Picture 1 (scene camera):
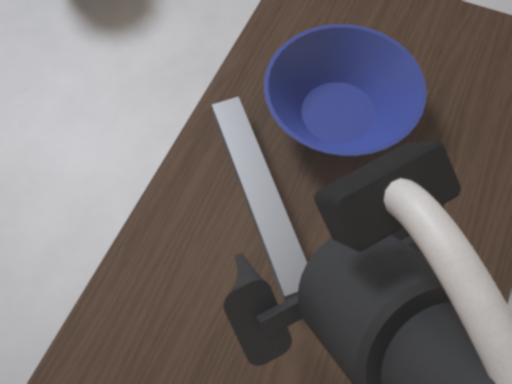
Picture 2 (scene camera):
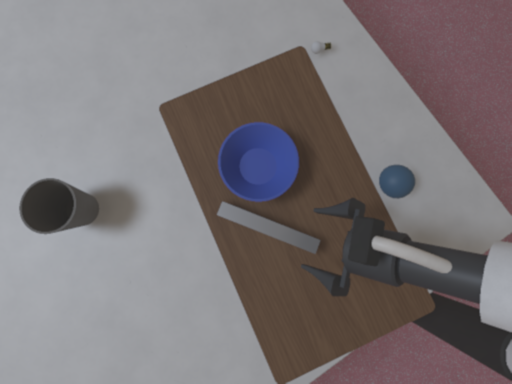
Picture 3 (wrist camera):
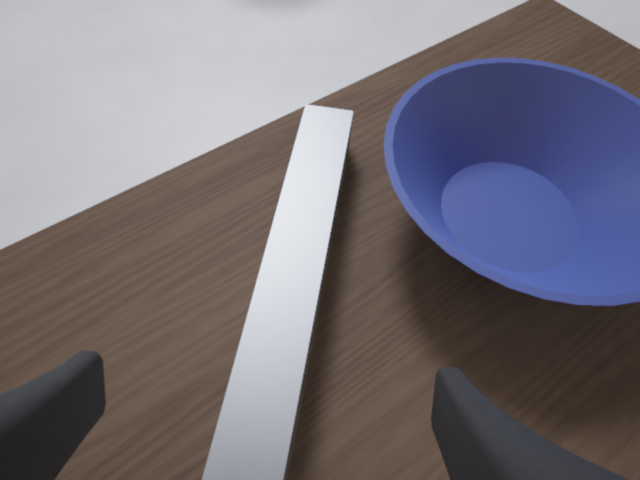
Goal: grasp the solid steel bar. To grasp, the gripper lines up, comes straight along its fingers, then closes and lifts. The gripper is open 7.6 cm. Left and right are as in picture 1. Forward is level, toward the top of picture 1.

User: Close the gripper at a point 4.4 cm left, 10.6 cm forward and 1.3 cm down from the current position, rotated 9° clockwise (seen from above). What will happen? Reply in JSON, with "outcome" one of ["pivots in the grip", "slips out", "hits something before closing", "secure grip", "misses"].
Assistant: {"outcome": "misses"}
